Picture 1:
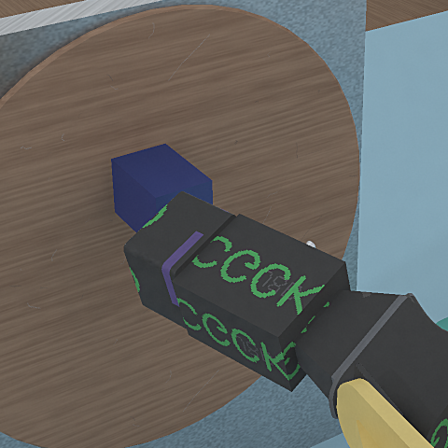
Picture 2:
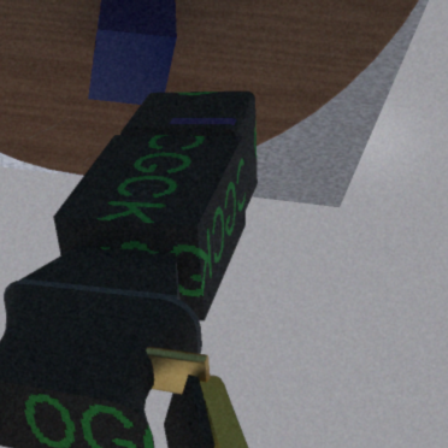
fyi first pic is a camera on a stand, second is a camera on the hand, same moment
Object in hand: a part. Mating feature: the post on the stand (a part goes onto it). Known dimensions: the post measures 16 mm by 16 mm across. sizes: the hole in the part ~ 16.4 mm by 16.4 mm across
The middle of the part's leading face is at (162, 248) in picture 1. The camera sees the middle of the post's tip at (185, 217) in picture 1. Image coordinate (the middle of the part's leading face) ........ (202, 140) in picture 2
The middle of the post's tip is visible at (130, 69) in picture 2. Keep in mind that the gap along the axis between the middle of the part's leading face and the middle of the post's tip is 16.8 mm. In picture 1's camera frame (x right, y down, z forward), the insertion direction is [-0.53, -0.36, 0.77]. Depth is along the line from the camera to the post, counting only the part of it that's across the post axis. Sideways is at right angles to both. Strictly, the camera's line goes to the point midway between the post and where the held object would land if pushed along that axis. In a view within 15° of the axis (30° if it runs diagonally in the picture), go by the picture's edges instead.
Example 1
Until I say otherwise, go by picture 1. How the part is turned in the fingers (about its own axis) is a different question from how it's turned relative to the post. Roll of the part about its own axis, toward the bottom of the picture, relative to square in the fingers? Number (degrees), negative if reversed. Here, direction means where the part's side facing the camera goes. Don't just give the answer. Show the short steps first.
Across its leading end, its midline runs from (132, 277) to (191, 220)
Square in the fingers, that would run from (130, 267) to (193, 229)
So it's rolled about 16° toward the bottom of the picture
Answer: 16

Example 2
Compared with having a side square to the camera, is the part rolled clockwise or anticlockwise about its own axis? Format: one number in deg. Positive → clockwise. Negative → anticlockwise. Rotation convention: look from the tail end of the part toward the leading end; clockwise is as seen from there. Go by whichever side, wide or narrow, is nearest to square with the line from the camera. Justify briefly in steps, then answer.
Across its leading end, its midline runs from (132, 277) to (191, 220)
Square to the camera, that would run from (142, 289) to (183, 207)
So it's rolled about 31° clockwise
Answer: 31

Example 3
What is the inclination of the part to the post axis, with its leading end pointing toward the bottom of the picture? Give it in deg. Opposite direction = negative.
13

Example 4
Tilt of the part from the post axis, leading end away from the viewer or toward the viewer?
toward

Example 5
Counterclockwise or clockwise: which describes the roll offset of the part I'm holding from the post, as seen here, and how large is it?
Counterclockwise, 17°.

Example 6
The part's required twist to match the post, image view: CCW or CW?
CW

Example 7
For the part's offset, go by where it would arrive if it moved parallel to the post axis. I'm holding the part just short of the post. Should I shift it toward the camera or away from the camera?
I should shift it away from the camera.

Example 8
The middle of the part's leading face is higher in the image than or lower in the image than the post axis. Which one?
lower

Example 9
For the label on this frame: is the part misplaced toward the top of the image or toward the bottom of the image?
Bottom
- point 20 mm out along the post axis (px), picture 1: (226, 253)
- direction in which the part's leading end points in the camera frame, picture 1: [-0.76, -0.30, 0.58]
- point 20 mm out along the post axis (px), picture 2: (128, 118)
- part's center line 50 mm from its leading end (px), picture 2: (117, 286)
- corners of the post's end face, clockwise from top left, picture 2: (97, 29), (176, 37), (161, 107), (88, 98)
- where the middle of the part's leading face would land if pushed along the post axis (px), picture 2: (199, 98)
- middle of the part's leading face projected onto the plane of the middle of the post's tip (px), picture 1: (129, 217)

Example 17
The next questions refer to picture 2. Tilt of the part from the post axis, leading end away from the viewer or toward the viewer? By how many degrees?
away, 5 deg

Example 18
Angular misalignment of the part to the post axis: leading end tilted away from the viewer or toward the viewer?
away
